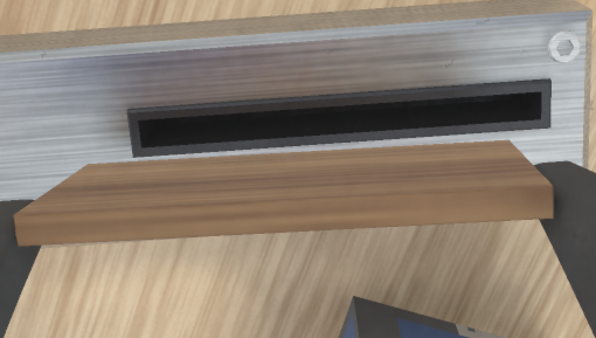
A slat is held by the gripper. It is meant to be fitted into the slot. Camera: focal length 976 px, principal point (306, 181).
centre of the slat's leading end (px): (296, 164)
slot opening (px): (340, 119)
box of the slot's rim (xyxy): [137, 91, 541, 148]
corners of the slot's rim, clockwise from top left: (137, 120), (541, 91), (541, 119), (141, 148)
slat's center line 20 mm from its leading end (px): (288, 190)
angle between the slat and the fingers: 15°
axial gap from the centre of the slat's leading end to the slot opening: 11.3 mm

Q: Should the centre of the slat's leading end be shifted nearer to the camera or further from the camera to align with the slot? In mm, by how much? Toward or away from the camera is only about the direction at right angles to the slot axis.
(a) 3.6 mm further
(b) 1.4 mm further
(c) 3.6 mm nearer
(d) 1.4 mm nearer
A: c

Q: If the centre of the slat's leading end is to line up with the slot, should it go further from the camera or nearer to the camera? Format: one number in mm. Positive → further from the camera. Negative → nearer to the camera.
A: -3.6

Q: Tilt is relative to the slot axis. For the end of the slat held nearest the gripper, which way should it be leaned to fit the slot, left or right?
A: right

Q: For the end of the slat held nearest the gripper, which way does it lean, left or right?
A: left

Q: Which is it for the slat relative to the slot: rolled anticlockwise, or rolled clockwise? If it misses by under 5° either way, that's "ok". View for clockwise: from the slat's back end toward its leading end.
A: ok

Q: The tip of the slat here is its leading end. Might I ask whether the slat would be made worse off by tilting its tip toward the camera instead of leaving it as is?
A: No
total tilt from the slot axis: 9°
